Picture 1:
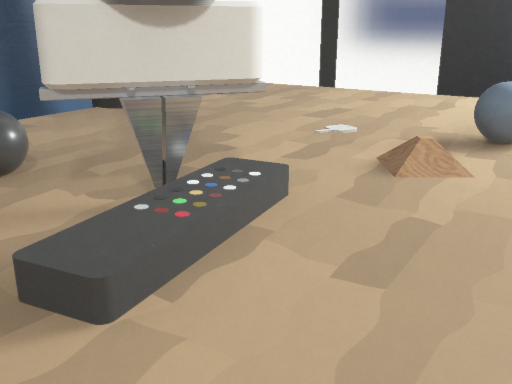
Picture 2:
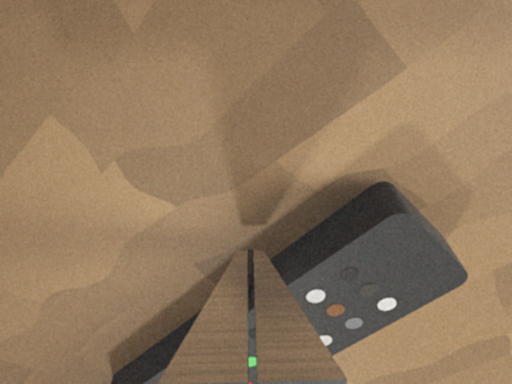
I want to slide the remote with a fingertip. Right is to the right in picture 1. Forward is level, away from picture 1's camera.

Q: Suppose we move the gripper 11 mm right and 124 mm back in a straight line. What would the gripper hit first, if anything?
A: The remote
